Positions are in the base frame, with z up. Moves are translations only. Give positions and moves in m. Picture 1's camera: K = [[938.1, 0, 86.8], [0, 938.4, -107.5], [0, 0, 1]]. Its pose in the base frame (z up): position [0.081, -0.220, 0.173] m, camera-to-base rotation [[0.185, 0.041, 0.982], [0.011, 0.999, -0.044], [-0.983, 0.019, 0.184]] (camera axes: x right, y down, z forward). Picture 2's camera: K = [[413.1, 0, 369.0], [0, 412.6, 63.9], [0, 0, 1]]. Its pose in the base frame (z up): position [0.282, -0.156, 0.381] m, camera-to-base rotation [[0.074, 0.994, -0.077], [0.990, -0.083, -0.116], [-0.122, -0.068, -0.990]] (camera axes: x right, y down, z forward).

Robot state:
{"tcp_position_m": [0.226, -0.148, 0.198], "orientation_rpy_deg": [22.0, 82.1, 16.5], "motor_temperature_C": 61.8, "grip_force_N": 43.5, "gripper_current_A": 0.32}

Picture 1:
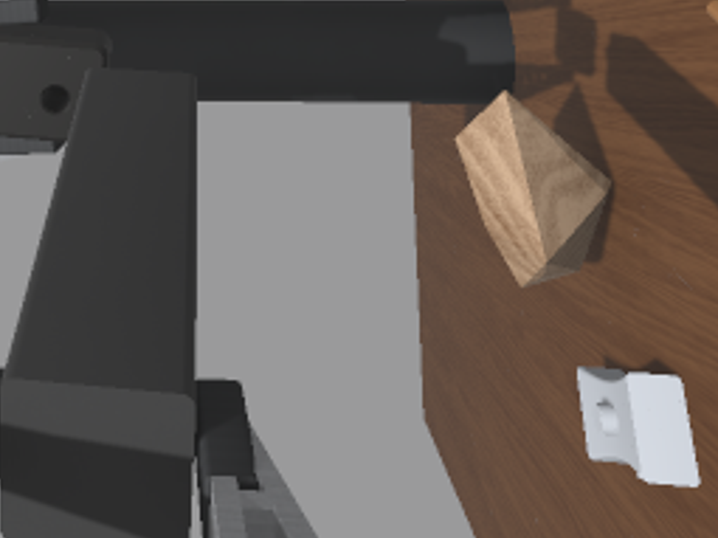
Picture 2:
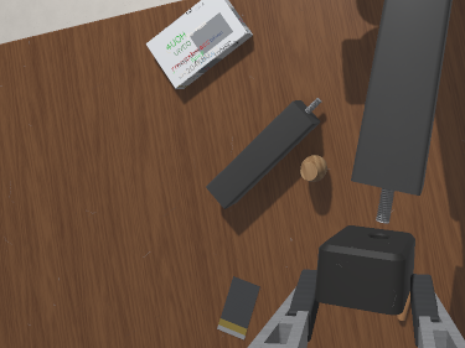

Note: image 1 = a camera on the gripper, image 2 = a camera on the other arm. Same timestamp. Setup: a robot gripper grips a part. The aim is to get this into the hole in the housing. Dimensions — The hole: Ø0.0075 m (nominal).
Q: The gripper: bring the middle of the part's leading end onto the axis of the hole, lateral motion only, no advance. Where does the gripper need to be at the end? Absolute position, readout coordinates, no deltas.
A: [0.223, -0.147, 0.221]
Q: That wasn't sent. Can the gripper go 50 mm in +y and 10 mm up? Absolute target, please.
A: [0.226, -0.098, 0.208]
